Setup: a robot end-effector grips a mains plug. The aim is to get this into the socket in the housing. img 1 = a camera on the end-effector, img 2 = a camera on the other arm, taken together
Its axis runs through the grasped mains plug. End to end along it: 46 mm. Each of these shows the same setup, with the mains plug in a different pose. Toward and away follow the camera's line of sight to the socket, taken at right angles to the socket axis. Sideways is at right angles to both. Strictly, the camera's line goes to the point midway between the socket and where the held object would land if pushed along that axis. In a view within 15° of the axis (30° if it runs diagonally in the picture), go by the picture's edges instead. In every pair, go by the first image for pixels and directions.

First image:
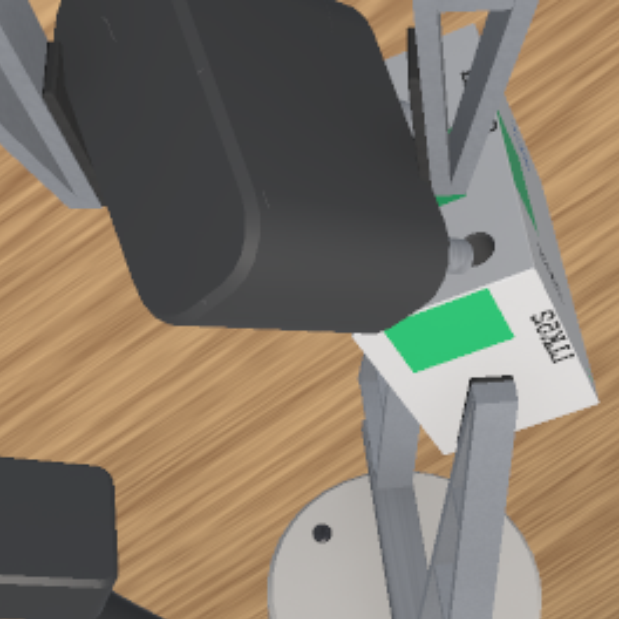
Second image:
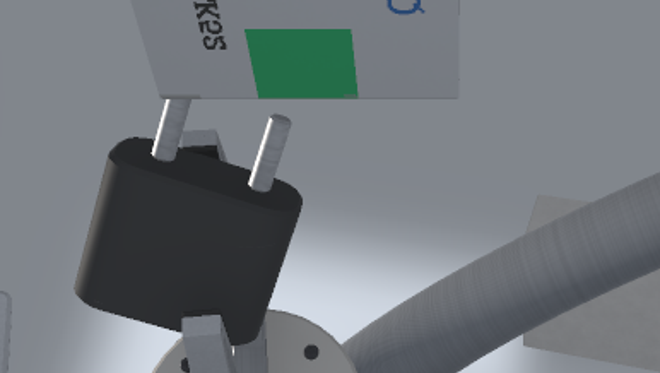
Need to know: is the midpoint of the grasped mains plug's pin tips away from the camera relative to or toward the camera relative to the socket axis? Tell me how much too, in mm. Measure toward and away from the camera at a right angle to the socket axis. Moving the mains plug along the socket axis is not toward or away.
11 mm toward
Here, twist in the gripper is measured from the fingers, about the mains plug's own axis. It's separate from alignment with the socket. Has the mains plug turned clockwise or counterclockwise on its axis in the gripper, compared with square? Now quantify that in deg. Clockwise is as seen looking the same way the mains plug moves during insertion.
22° counterclockwise
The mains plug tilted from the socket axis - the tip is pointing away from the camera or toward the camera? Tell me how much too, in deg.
18° away
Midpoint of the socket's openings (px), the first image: x=464, y=197

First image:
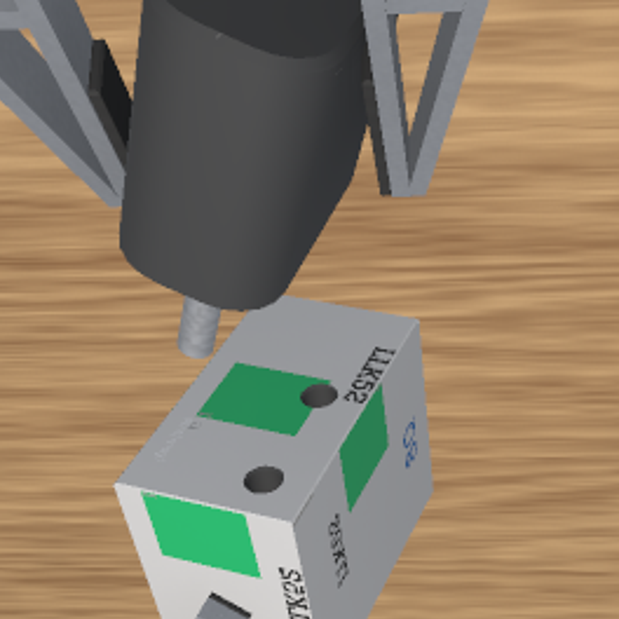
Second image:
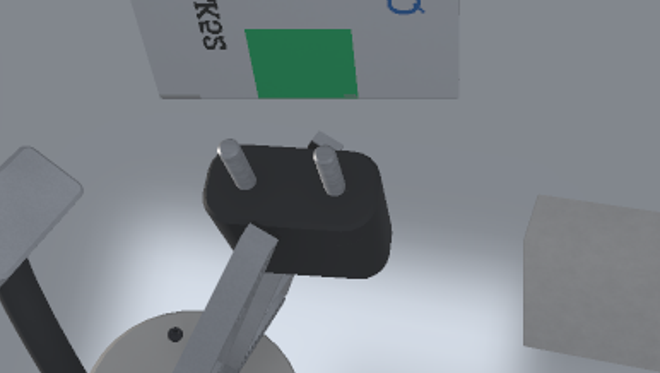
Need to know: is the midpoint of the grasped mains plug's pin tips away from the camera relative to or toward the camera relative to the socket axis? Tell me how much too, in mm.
1 mm toward
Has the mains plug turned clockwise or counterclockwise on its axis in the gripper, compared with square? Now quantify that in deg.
16° clockwise
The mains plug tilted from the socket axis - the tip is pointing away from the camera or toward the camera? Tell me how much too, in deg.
11° away
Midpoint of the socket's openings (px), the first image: x=292, y=436

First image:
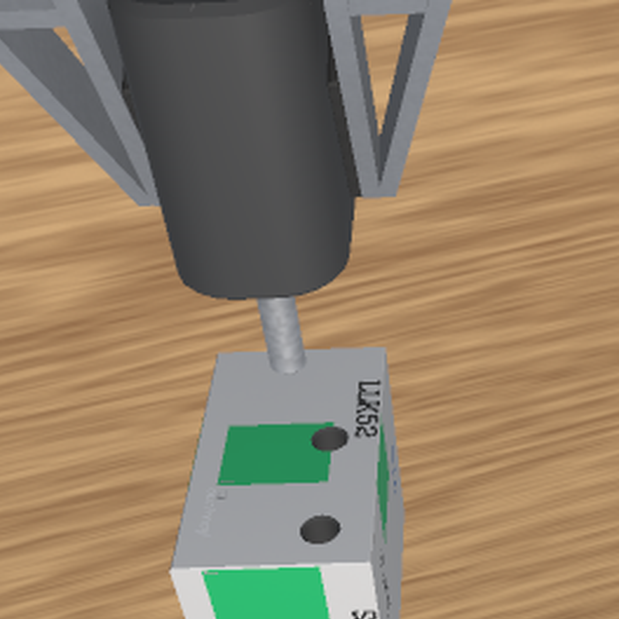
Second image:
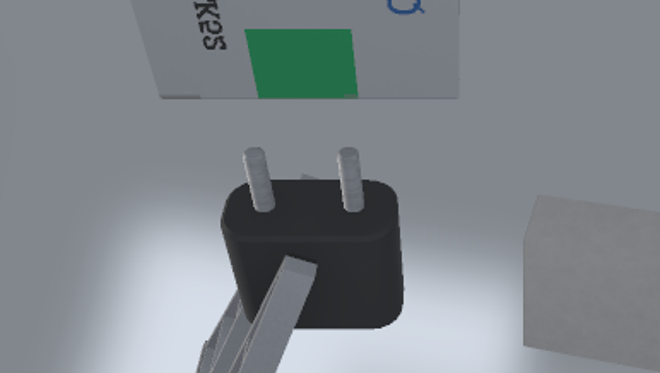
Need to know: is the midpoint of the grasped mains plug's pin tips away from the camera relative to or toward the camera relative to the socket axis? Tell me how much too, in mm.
0 mm
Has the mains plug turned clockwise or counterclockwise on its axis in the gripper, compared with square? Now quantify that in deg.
0°
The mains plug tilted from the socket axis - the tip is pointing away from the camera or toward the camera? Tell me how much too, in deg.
0°
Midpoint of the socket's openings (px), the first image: x=325, y=482

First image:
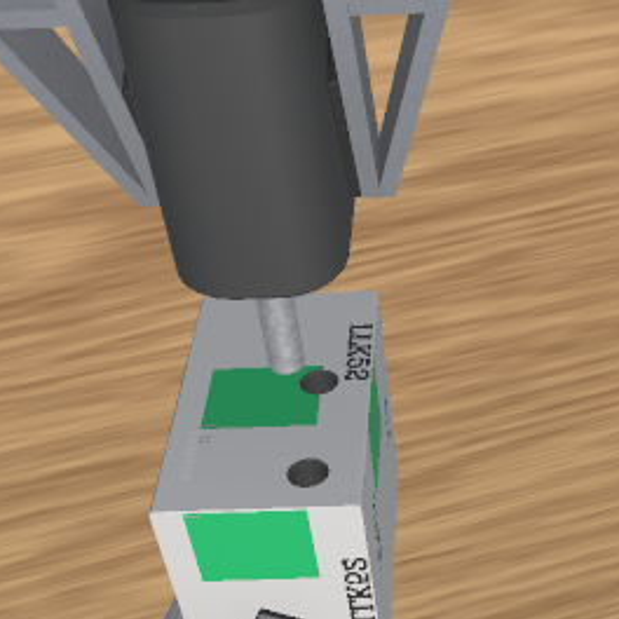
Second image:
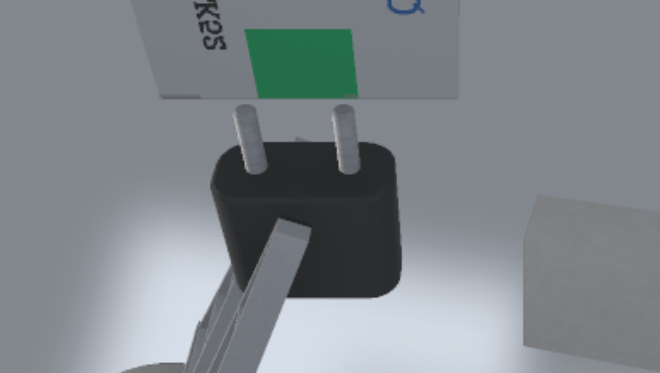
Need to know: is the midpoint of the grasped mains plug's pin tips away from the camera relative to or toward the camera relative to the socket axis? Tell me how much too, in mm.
0 mm
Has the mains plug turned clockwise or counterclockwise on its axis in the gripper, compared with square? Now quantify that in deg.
0°
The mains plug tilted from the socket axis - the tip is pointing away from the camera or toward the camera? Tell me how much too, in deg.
0°
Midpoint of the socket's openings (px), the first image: x=313, y=425
